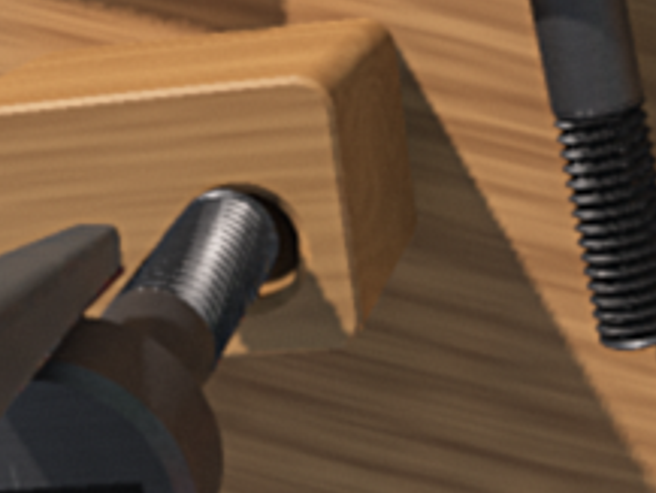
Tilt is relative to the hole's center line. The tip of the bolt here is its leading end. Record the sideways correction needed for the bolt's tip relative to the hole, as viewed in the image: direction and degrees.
Right, 2°

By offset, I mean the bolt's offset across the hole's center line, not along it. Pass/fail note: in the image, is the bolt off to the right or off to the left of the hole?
Off to the left

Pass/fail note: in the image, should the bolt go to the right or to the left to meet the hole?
To the right

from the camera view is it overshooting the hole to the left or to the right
to the left

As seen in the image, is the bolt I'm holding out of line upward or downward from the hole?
upward

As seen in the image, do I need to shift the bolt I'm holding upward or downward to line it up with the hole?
downward

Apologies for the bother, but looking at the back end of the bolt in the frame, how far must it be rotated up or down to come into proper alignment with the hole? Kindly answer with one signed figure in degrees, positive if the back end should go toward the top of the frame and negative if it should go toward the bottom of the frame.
+2°
